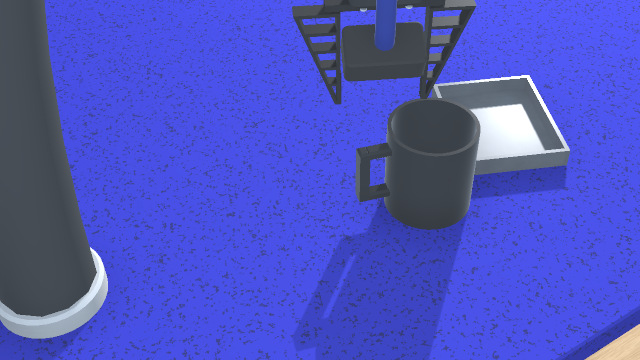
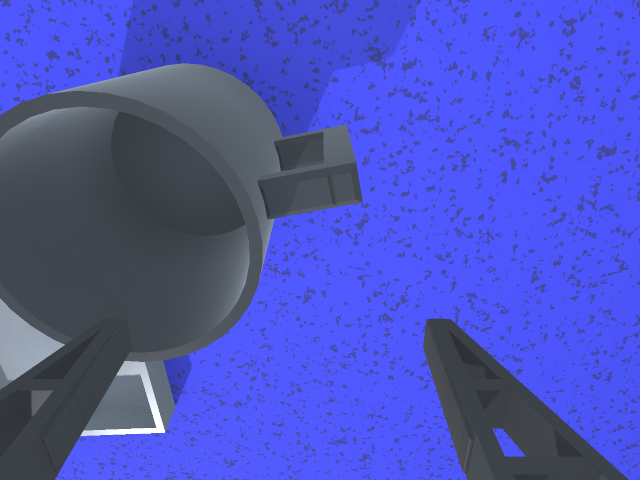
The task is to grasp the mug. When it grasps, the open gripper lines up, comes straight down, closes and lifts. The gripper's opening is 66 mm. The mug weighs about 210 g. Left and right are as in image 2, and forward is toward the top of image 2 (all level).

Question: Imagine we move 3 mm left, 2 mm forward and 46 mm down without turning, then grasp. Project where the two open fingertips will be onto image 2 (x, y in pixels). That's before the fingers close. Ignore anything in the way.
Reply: (176, 237) and (385, 236)

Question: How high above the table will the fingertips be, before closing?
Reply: 65 mm

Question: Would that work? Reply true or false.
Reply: true
